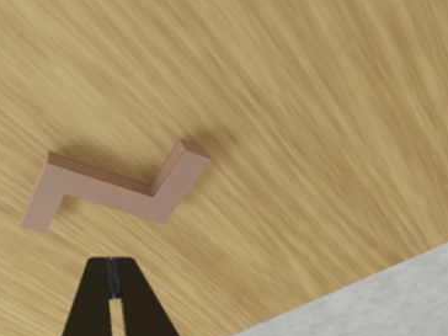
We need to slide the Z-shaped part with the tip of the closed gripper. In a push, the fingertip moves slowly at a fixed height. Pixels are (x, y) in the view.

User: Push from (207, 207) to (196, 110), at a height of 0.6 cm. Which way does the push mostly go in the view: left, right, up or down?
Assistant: up

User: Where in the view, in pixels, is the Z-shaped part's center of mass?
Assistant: (108, 188)

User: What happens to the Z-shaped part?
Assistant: It slides, and turns counterclockwise by about 25° (seen from above).
